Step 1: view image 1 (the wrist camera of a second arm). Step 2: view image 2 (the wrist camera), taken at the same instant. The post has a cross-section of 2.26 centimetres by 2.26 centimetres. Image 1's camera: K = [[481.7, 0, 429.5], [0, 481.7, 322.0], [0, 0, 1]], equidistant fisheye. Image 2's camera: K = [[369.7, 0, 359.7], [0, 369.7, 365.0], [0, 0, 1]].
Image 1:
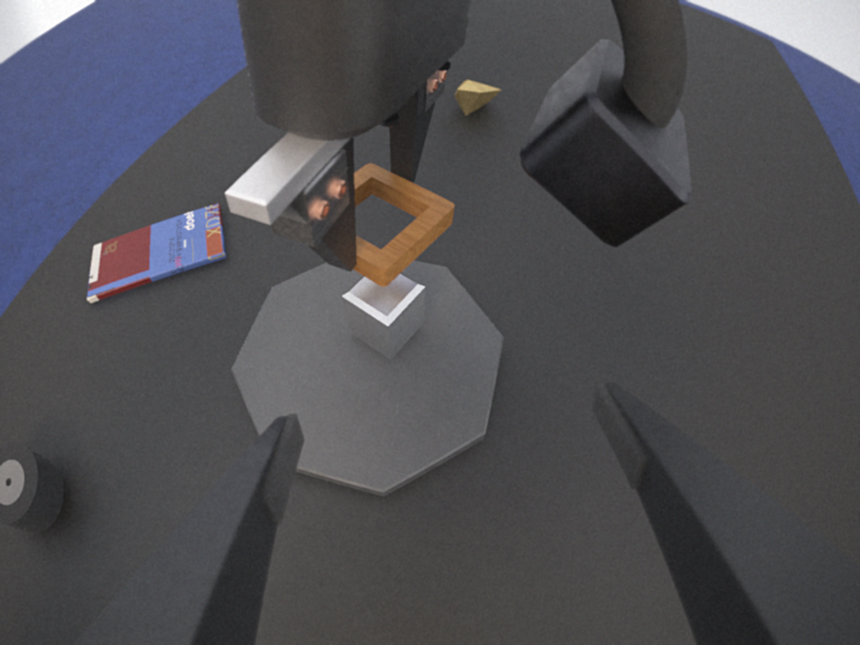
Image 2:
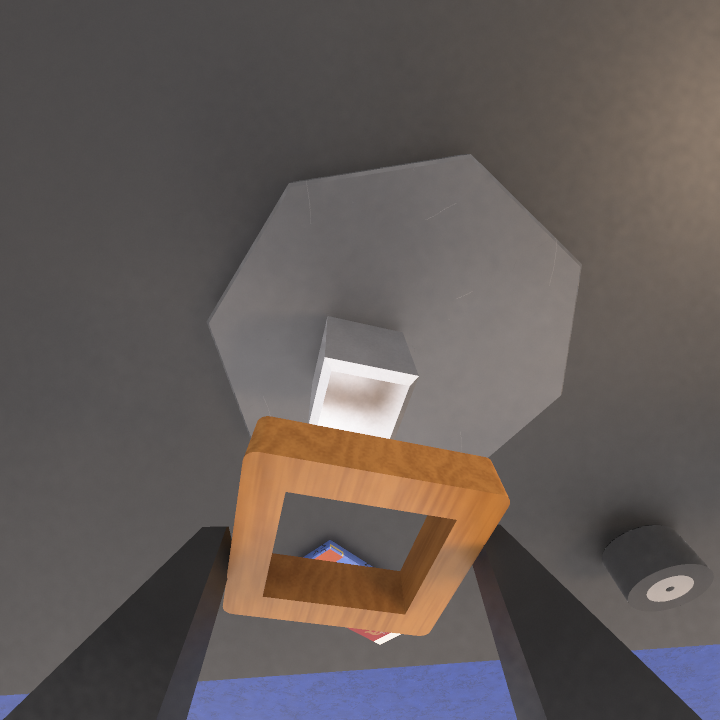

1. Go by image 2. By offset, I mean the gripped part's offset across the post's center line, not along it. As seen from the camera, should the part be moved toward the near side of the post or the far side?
near

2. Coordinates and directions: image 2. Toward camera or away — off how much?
2.4 mm away from the camera.

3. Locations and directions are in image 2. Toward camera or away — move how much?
2.4 mm toward the camera.

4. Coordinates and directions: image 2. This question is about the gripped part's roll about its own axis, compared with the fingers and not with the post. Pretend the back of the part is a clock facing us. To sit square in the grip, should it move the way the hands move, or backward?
It should move backward, 14°.

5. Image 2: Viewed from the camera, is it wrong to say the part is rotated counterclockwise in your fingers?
Yes

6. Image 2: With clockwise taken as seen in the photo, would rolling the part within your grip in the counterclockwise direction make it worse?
No

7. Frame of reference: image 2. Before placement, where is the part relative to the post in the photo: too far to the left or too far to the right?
It's too far to the left.

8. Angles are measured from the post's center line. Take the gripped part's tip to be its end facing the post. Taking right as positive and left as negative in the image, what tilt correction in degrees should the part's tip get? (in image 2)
-2°
